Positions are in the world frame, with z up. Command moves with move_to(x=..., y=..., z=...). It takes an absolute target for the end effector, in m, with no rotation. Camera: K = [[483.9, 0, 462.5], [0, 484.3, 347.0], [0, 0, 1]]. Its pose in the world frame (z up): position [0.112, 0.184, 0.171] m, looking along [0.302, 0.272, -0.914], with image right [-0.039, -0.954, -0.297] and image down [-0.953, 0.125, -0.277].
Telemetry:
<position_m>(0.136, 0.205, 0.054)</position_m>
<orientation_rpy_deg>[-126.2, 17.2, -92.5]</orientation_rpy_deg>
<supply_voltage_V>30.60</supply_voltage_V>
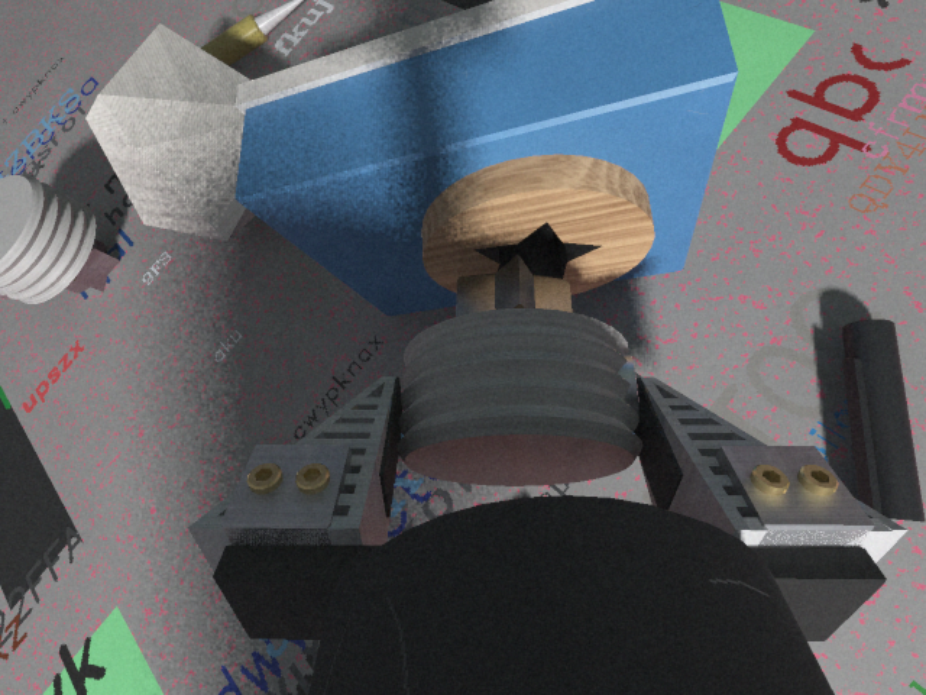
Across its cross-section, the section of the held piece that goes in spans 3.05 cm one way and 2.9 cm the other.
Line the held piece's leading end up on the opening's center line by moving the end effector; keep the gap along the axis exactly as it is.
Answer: move_to(x=0.136, y=0.197, z=0.055)
